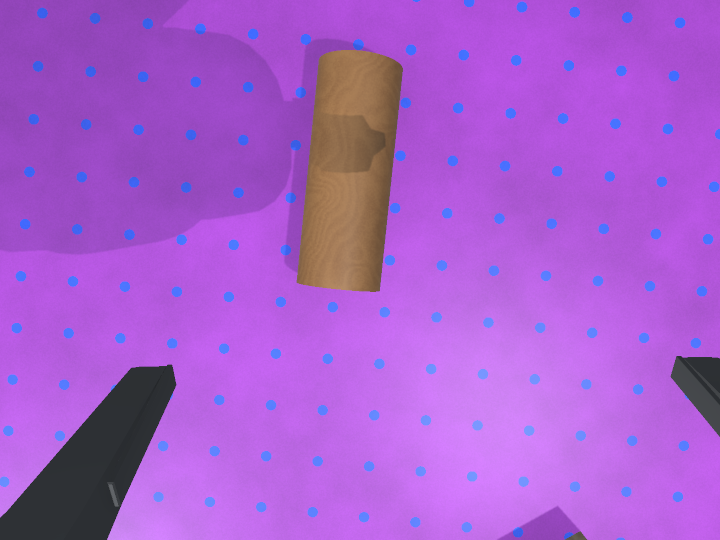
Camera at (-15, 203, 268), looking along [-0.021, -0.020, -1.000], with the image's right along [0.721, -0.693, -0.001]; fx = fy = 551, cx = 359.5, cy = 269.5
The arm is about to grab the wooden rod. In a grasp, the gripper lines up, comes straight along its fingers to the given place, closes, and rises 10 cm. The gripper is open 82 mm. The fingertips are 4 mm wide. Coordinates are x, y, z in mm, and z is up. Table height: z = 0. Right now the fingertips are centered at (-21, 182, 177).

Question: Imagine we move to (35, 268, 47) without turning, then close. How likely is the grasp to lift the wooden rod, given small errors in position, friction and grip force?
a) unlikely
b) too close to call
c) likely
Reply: a

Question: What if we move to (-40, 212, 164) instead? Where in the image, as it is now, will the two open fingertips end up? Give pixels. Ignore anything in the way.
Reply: (16, 313) and (450, 305)

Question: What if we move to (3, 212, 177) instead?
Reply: (149, 138) and (654, 129)

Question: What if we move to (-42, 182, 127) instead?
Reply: (183, 387) and (503, 381)

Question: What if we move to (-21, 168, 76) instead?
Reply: (299, 339) and (535, 335)

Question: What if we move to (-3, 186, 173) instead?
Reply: (243, 278) and (718, 270)

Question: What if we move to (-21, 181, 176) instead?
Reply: (184, 374) and (673, 366)
